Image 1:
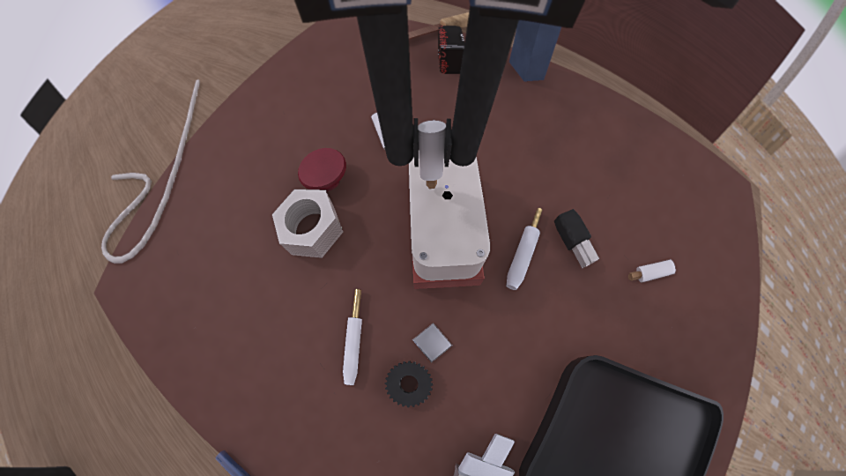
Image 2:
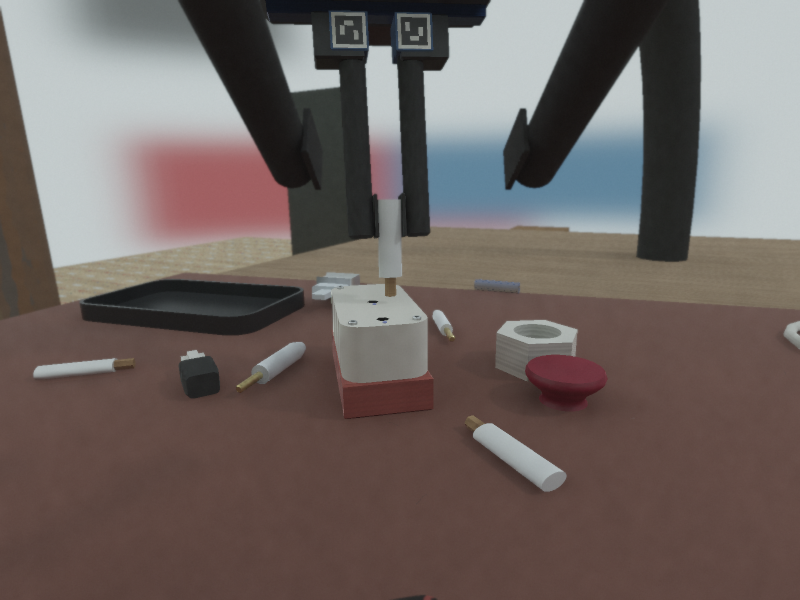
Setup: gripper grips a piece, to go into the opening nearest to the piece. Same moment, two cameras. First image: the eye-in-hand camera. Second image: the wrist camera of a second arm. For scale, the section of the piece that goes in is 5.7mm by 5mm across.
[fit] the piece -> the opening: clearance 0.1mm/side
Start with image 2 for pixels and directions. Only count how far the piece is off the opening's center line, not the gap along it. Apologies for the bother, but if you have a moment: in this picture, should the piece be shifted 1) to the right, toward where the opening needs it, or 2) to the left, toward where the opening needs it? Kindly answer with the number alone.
2

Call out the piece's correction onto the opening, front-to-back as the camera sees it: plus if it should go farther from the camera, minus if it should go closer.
+3.4 mm

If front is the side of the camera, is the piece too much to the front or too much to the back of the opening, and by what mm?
Too much to the front, 3.4 mm.

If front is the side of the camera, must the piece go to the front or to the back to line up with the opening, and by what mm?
To the back, 3.4 mm.

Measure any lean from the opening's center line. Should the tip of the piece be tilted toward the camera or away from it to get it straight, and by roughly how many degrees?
Away from the camera, 2°

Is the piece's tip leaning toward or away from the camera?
It's leaning toward the camera.
